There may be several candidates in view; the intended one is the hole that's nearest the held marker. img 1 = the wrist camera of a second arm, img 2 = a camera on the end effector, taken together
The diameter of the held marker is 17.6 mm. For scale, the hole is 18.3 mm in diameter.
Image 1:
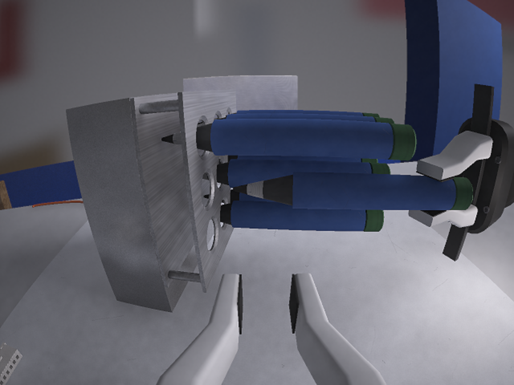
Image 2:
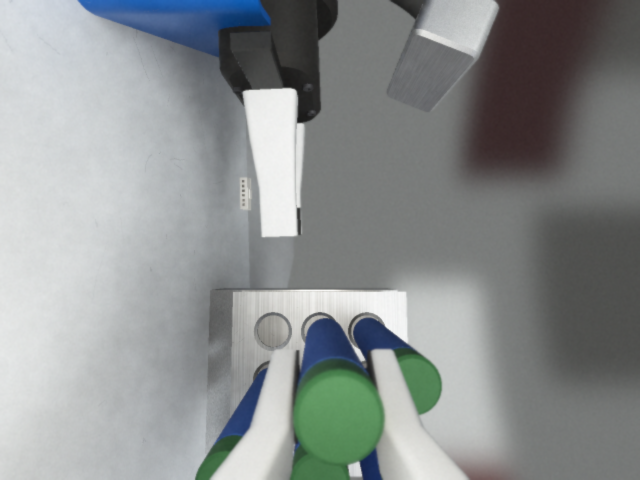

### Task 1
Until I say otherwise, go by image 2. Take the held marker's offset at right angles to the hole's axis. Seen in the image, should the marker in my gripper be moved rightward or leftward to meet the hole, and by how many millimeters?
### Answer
Leftward, 2.1 mm

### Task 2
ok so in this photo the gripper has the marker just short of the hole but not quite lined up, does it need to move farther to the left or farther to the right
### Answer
farther to the left

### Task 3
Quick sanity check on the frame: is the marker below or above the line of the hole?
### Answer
Above

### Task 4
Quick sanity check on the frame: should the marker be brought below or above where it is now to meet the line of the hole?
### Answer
Below

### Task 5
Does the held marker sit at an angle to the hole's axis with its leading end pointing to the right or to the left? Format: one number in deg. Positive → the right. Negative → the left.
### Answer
-0.7

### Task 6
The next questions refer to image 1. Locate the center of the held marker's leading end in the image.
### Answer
(233,189)

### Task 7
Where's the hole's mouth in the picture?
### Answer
(208,189)

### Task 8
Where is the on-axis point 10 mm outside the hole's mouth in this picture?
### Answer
(226,190)

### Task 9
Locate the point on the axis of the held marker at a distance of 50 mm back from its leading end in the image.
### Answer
(335,191)

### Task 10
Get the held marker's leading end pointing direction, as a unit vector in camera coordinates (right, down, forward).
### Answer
[-0.99, -0.02, 0.15]

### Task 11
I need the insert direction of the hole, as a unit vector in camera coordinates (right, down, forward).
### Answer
[-0.99, -0.03, 0.13]

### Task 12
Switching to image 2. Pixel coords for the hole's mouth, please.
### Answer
(320,331)

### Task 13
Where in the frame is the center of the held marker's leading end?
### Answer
(323,328)

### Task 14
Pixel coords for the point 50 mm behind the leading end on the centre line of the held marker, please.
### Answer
(326,345)

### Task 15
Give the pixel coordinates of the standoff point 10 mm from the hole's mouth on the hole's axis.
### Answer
(320,334)

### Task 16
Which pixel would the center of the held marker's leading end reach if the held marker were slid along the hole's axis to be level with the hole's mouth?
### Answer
(323,325)

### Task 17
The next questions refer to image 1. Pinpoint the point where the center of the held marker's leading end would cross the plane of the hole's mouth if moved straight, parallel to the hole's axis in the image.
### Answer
(205,188)
